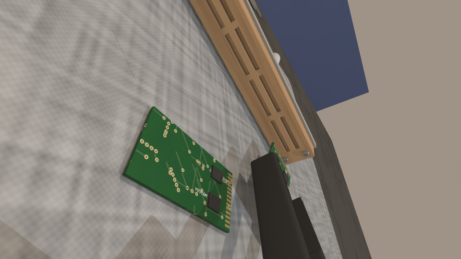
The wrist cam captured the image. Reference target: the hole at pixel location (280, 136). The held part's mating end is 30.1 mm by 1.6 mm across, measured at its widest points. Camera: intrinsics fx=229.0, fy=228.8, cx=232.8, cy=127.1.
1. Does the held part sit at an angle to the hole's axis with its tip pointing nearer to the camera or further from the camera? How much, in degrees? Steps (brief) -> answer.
If it were straight, the held part would be seen about 36° from end-on
It's seen about 30° from end-on
Its rear end leans 36 - 30 = 6° nearer to the camera, so its tip points further from the camera
Answer: 6 deg further

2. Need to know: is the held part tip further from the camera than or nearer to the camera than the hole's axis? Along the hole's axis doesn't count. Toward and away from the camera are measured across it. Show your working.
Tip at (281, 159), hole at (280, 136)
Gap along the axis ≈ 24.5 mm
Pushed straight in, it lands at (282, 142)
Its miss has a component of 5.0 px further from the camera
Scale that way ≈ 1.03 px/mm
Offset = 5.0 / 1.03 = 4.9 mm
Answer: further

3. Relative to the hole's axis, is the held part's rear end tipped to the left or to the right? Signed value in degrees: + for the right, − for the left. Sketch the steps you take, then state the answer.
Tip at (281, 159)
10 mm back along its center line: (279, 166)
If it were straight, that would be at (280, 167)
The difference has a component of 0.8 px to the left
At about 1.46 px/mm, that's 0.8 / 1.46 = 0.5 mm
Its rear end leans asin(0.5 / 10) = 3° that way, so its tip points to the right
Answer: -3
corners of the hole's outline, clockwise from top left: (270, 121), (273, 120), (290, 151), (286, 152)
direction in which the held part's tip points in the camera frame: [0.28, -0.36, 0.89]
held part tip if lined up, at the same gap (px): (278, 153)
